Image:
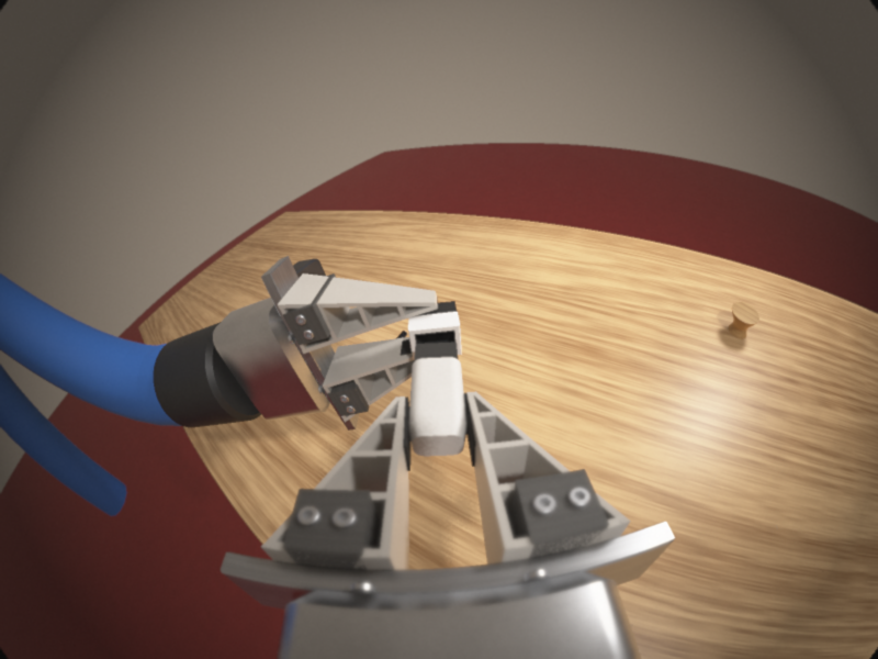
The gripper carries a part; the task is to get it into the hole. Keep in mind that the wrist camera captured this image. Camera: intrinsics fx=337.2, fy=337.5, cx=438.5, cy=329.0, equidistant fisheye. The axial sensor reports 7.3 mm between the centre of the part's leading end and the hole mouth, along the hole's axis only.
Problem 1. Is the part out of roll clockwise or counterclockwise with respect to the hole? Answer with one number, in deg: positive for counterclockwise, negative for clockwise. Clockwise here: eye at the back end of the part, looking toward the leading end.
-3

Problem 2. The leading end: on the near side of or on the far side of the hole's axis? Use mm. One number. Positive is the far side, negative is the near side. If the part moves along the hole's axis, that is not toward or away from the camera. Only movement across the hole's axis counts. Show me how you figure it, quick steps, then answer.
Leading end at [436, 352], hole at [435, 343]
Gap along the axis ≈ 7.3 mm
Pushed straight in, it lands at [435, 343]
Its miss has a component of 0.0 px to the near side
Scale that way ≈ 1.86 px/mm
Offset = 0.0 / 1.86 = 0.0 mm
=> 0.0

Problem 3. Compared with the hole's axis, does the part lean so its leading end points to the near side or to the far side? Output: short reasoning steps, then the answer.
Leading end at [436, 352]
30 mm back along its center line: [437, 406]
If it were straight, that would be at [440, 401]
The difference has a component of 5.2 px to the far side
At about 1.97 px/mm, that's 5.2 / 1.97 = 2.6 mm
Its back end leans asin(2.6 / 30) = 5° that way, so its leading end points to the near side
=> Near side

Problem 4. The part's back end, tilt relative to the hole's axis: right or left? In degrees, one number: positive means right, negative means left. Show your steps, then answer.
Leading end at [436, 352]
30 mm back along its center line: [437, 406]
If it were straight, that would be at [440, 401]
The difference has a component of 3.5 px left
At about 2.78 px/mm, that's 3.5 / 2.78 = 1.3 mm
Its back end leans asin(1.3 / 30) = 2° that way, so its leading end points right
=> -2

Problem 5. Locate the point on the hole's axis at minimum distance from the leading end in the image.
[436, 352]

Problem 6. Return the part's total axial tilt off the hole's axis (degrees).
6
